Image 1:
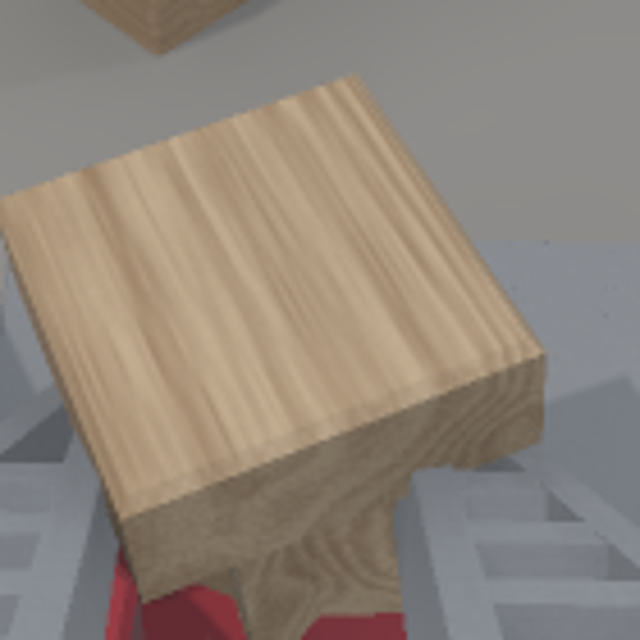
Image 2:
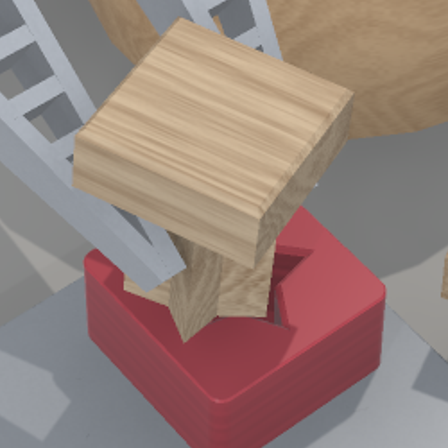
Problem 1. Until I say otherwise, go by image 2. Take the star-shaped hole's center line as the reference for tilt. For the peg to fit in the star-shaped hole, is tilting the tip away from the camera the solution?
Yes
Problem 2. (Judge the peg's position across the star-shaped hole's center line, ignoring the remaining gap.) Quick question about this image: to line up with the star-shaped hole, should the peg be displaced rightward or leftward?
It should be displaced rightward.
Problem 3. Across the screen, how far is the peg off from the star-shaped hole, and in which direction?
5.9 mm to the left
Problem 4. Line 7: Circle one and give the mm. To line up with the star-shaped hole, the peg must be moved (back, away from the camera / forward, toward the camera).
Back, away from the camera, 4.3 mm
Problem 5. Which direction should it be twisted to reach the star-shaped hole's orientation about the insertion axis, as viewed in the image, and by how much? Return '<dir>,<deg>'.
clockwise,22.8
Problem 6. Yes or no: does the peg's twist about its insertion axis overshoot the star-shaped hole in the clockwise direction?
No
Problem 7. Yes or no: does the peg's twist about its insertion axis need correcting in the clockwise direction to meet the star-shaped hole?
Yes
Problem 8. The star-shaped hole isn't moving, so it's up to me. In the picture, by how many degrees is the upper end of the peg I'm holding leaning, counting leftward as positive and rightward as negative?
-4.2°
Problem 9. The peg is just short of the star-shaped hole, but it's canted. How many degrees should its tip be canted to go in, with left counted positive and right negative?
-4.2°
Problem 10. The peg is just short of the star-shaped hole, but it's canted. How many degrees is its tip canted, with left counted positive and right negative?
+4.2°
